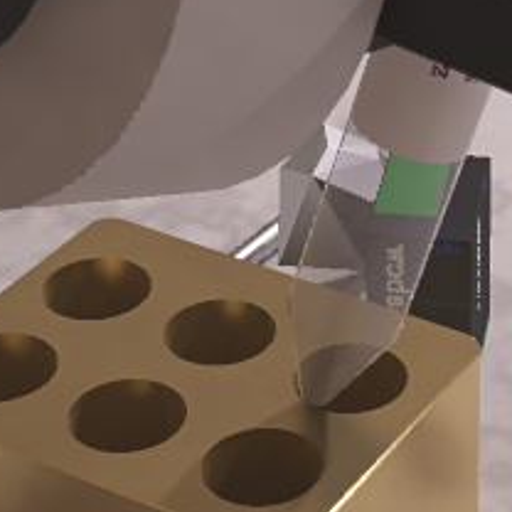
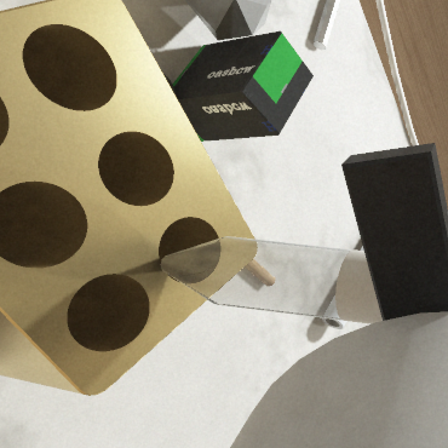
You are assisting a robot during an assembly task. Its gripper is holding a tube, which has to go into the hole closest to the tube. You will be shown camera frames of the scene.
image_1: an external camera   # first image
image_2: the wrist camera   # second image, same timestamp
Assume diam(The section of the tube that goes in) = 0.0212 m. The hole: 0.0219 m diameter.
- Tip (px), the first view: (314, 397)
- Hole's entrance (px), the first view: (350, 377)
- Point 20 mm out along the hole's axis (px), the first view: (347, 291)
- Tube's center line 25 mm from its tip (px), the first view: (352, 289)
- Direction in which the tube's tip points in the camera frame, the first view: [-0.33, 0.79, 0.52]
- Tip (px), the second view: (166, 263)
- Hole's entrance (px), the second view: (191, 250)
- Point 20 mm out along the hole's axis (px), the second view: (235, 252)
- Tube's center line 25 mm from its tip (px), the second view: (243, 272)
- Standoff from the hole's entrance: 1.0 mm
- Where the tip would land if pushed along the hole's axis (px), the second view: (164, 263)
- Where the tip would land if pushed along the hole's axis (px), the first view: (314, 401)

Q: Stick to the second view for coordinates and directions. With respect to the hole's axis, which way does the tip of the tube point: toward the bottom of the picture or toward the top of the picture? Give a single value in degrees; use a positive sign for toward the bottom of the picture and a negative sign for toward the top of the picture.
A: -4

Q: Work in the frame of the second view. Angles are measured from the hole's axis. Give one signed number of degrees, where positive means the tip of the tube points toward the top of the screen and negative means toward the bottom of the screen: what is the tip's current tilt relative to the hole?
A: 4

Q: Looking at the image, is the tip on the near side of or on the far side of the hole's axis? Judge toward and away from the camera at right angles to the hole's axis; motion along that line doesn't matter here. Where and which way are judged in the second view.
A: Near side

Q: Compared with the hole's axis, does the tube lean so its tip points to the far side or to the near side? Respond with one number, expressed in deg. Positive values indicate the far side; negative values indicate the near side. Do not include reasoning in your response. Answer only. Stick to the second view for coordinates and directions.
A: -18

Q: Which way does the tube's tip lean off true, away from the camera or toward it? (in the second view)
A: Toward

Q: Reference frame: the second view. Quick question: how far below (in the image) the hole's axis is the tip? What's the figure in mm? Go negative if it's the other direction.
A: +4.6
